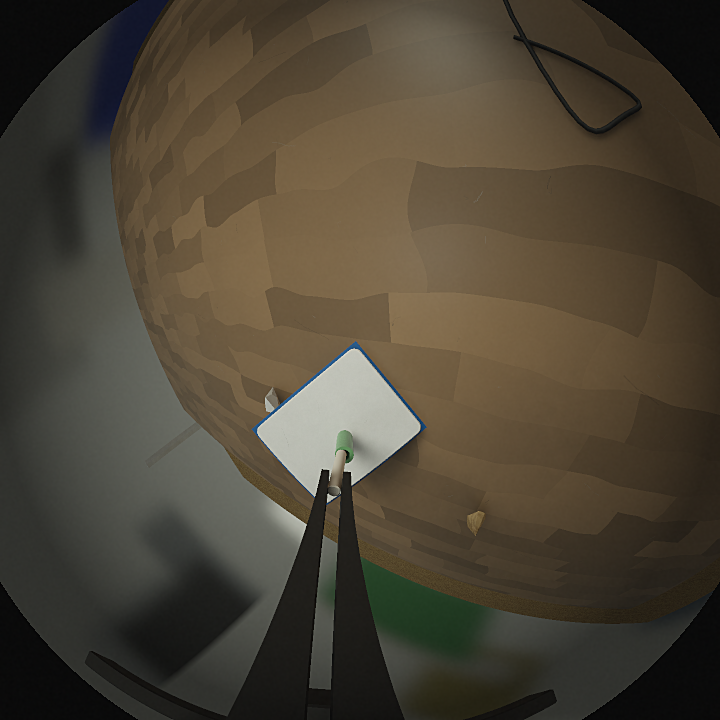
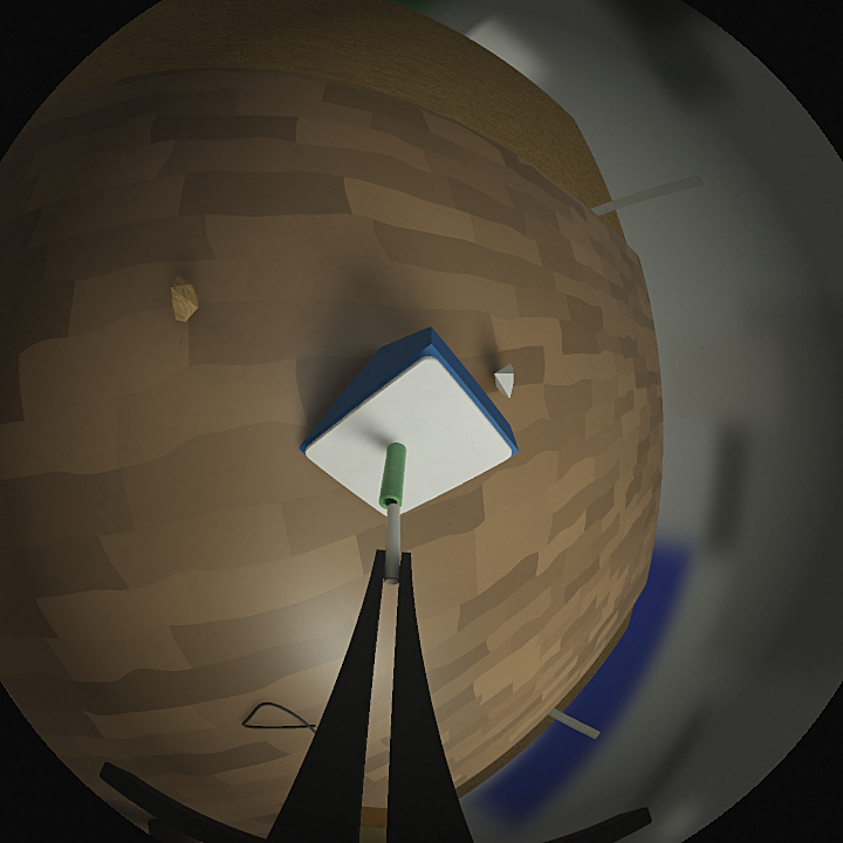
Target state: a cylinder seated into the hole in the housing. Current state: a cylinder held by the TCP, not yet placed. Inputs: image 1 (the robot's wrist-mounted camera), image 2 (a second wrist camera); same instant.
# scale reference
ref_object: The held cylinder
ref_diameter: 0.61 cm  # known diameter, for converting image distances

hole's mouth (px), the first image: (344, 455)
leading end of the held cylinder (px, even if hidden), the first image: (341, 454)
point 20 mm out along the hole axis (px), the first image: (344, 467)
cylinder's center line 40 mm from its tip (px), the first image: (334, 490)
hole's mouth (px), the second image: (390, 503)
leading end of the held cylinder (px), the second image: (393, 507)
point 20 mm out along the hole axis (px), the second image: (386, 537)
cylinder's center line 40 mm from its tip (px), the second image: (391, 579)
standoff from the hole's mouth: 1 mm
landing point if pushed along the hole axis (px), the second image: (394, 504)
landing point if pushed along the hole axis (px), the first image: (341, 453)

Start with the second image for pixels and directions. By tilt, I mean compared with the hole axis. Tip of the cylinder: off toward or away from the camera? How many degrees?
Away, 6°

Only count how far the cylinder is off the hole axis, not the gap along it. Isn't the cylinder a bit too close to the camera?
No

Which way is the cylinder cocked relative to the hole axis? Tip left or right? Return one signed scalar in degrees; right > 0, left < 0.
-3

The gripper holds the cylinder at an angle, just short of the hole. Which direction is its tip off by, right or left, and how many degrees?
Left, 3 degrees
